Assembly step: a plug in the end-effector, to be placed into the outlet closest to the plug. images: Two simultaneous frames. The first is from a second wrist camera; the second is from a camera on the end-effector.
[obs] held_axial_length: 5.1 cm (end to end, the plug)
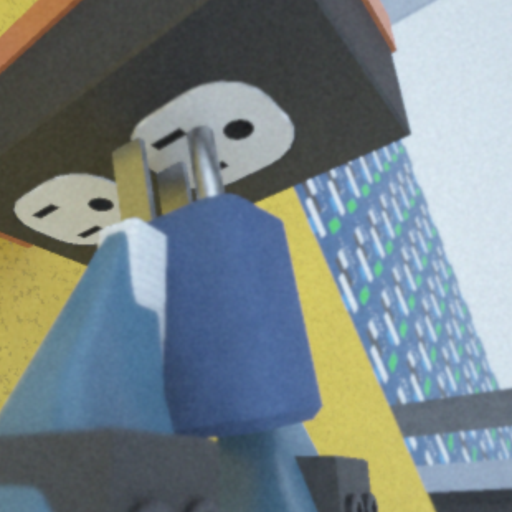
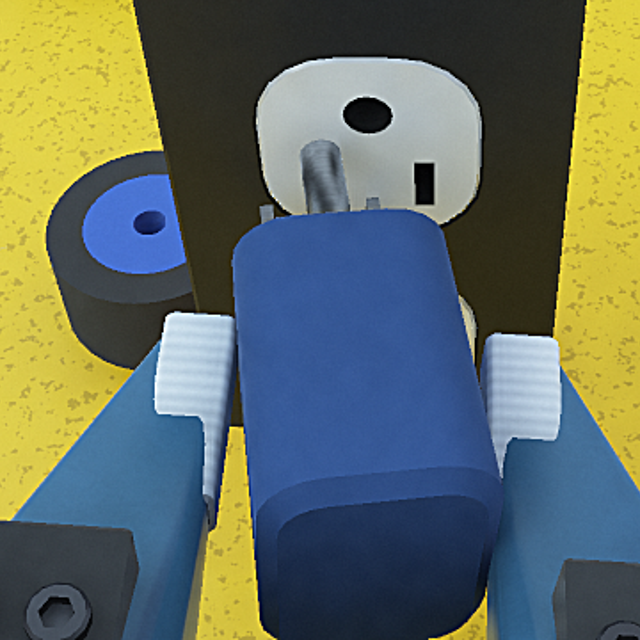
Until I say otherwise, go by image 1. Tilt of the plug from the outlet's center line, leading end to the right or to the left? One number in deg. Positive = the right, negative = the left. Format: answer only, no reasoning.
-7
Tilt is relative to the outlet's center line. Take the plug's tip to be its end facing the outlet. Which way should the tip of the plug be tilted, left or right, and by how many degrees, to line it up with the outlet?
Right, 7 degrees
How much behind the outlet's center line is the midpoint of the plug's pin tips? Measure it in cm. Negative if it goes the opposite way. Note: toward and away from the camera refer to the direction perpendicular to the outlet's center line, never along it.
-0.20
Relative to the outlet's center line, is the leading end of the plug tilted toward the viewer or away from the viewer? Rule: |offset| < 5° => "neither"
toward
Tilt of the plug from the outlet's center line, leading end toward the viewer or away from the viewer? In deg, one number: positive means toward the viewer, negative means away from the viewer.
9
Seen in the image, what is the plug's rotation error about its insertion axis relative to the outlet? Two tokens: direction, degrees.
clockwise 4
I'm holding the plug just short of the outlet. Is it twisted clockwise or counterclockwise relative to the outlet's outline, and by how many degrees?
Clockwise, 4 degrees.
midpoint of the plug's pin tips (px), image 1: (172, 145)
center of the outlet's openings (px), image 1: (212, 144)
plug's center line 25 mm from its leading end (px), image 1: (194, 277)
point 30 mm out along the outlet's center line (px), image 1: (222, 294)
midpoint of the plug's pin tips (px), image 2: (319, 187)
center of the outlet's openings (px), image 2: (369, 152)
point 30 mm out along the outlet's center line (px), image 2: (353, 361)
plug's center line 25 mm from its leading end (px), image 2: (345, 356)
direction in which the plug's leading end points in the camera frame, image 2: [-0.13, -0.71, 0.69]
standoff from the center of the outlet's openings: 0.14 cm
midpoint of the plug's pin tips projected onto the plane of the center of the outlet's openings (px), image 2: (320, 179)
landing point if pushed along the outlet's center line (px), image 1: (172, 138)
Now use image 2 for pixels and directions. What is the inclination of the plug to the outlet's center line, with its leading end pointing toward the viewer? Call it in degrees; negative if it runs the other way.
-1
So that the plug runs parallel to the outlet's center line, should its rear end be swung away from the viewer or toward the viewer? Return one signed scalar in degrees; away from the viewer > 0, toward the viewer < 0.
1
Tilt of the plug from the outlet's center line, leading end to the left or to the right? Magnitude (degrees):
left, 11°
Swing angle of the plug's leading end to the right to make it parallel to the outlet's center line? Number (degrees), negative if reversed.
11
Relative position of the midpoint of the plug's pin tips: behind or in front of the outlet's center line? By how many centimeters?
behind, 0.52 cm
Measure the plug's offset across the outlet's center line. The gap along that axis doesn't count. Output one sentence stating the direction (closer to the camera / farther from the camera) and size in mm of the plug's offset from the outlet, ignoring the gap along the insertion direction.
The plug is 5.2 mm farther from the camera.
